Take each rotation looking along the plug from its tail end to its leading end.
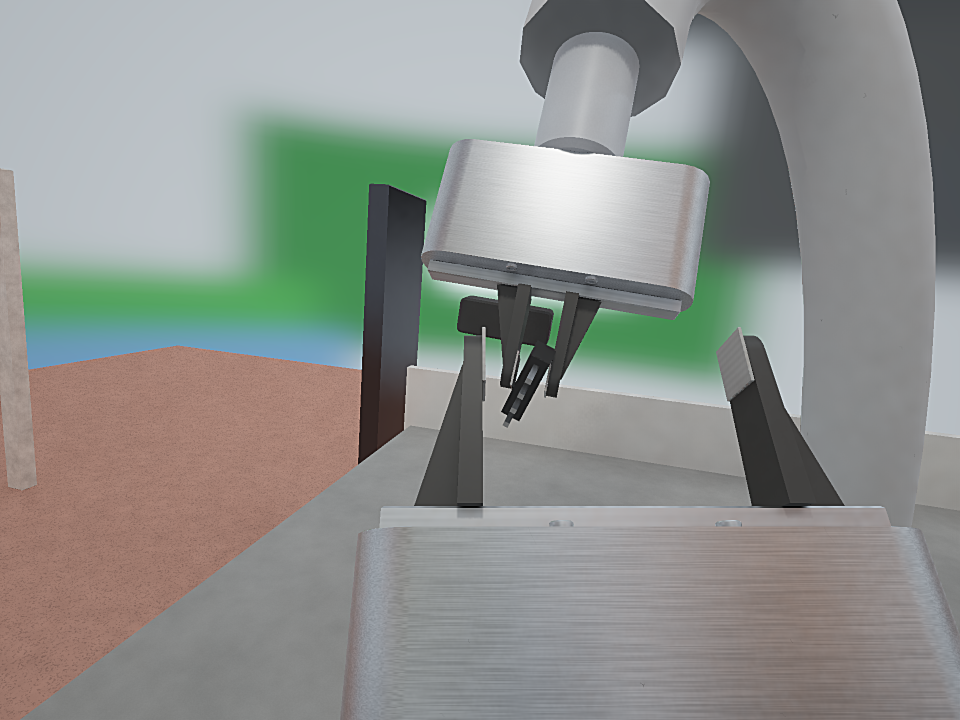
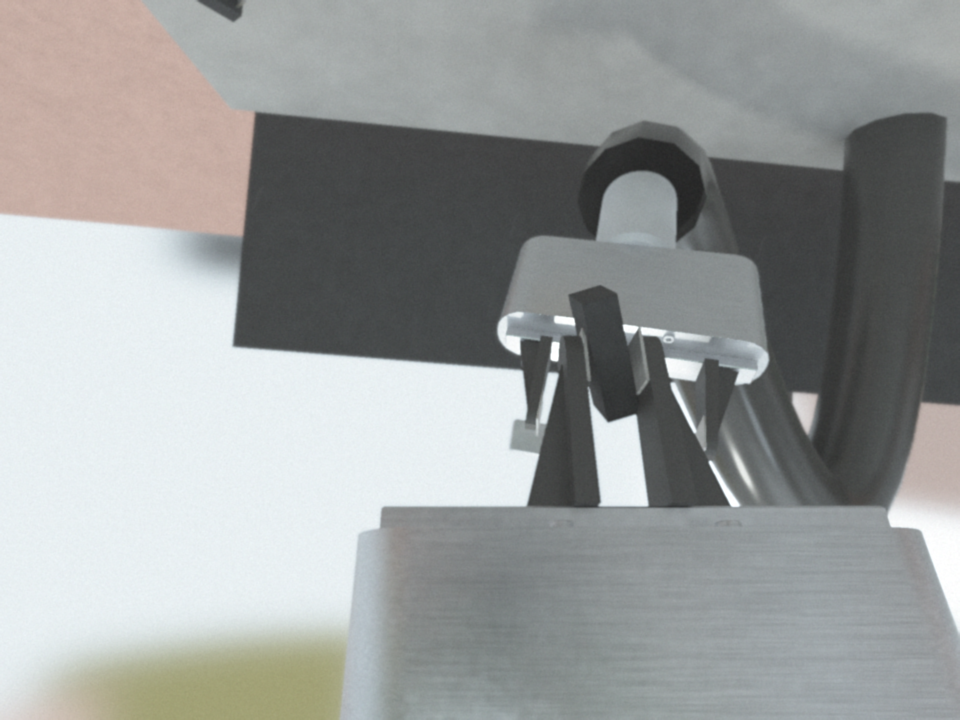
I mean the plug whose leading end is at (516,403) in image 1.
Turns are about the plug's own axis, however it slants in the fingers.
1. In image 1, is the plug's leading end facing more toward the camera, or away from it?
Toward
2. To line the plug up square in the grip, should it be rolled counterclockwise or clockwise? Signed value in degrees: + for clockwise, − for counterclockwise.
16
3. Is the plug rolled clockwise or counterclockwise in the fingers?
Counterclockwise
